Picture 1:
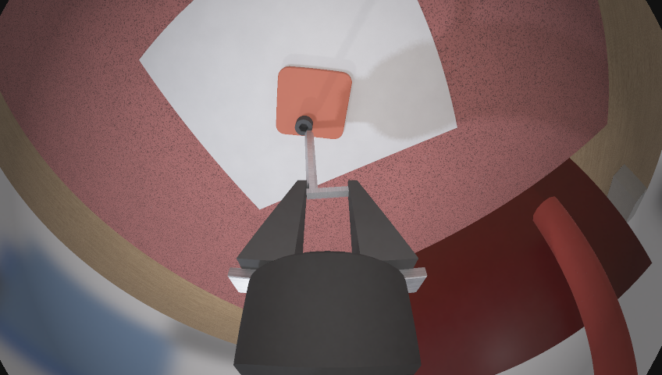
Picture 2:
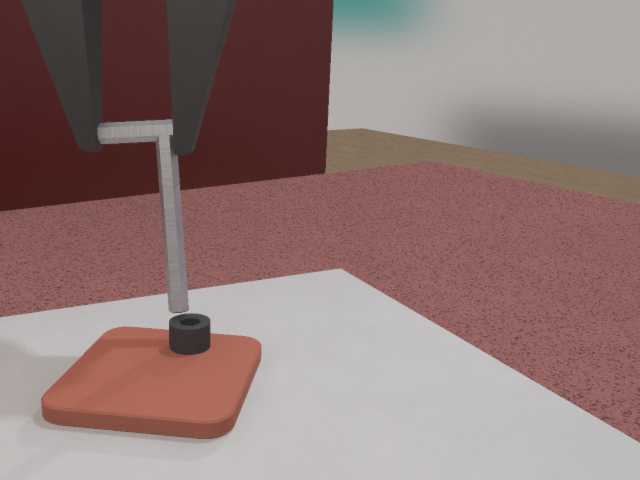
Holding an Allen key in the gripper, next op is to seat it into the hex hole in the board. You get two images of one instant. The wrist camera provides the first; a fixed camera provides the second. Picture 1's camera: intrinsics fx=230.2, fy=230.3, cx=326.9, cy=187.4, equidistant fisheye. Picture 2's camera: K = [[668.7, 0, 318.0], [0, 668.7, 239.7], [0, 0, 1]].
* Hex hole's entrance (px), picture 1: (303, 127)
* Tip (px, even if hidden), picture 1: (309, 133)
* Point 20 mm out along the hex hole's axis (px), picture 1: (301, 137)
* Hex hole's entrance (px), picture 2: (189, 321)
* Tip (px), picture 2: (179, 311)
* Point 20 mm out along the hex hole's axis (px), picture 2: (189, 275)
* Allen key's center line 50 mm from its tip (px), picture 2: (169, 192)
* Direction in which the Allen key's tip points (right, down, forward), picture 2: [0.05, 0.99, 0.11]
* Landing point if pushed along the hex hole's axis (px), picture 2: (179, 316)
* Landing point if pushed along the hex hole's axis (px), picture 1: (309, 132)
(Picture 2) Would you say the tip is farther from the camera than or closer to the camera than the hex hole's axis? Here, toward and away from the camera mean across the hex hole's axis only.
Farther
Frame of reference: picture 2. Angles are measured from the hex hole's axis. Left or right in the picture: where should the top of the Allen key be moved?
Right
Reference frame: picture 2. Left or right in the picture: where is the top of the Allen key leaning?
Left
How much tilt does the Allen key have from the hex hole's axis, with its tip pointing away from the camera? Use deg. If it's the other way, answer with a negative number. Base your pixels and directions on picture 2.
-11
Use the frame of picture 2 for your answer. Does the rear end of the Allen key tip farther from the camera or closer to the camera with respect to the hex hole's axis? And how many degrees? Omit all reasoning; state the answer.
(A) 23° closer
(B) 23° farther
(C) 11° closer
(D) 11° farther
D
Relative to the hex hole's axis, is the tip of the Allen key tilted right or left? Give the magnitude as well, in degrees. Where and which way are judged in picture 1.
Left, 7°
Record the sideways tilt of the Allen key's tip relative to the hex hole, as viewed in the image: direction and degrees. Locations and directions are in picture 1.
Left, 7°
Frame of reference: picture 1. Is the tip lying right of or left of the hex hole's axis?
Right
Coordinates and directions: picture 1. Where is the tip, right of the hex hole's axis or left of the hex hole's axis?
Right
